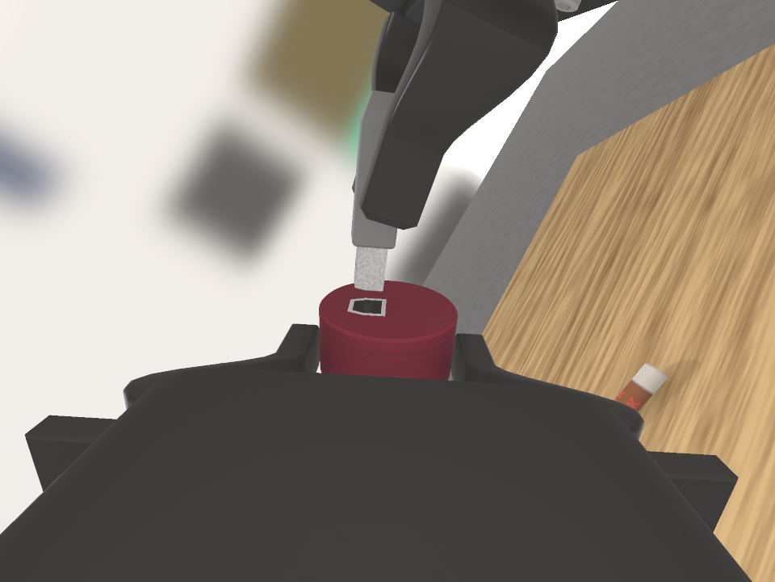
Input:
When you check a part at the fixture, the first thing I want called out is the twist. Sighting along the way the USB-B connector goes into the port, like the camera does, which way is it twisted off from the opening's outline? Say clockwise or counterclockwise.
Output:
counterclockwise

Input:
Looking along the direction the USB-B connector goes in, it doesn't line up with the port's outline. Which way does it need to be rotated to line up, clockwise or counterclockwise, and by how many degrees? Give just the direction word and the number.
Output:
clockwise 8

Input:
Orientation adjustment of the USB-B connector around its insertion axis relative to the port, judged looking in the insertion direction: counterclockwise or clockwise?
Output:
clockwise

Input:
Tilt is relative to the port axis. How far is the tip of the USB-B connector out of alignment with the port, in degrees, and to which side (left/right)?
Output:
4 degrees, left
